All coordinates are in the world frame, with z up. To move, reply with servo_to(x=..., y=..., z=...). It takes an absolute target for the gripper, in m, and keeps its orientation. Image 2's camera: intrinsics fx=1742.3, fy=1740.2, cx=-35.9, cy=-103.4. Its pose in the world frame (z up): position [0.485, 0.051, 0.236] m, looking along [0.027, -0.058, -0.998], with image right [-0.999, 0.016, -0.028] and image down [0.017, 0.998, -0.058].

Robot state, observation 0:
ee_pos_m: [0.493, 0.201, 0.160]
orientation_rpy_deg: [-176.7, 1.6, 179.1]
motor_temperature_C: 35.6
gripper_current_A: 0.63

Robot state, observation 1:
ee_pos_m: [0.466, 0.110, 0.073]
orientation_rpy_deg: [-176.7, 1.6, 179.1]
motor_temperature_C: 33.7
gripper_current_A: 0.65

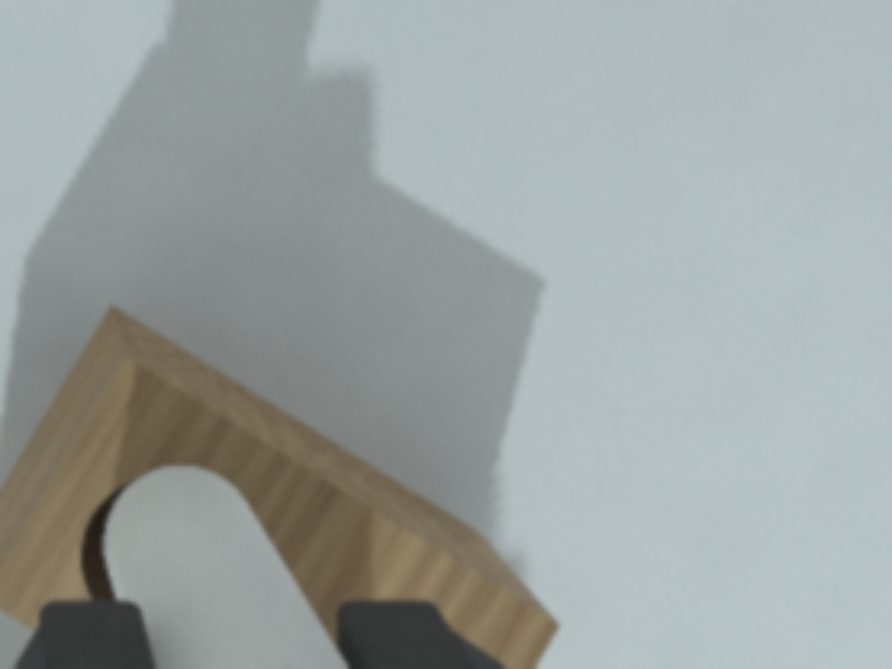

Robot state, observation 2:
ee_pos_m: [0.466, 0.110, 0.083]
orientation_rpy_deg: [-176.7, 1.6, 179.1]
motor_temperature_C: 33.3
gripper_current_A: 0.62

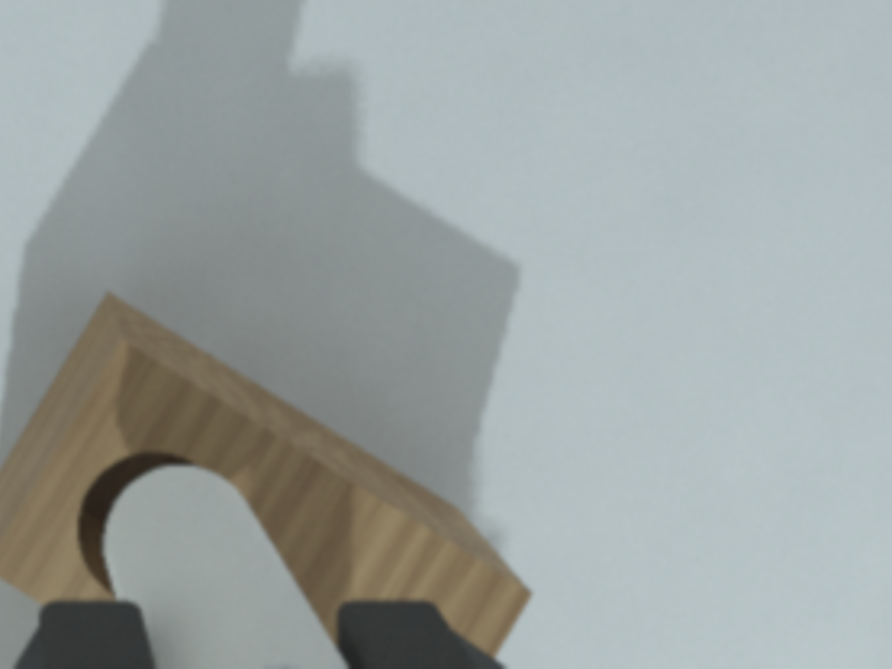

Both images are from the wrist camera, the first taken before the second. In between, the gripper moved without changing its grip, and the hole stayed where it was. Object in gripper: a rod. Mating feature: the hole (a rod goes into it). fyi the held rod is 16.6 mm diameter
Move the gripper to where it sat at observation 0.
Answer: servo_to(x=0.493, y=0.201, z=0.160)
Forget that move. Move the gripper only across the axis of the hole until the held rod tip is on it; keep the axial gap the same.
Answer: servo_to(x=0.468, y=0.112, z=0.083)
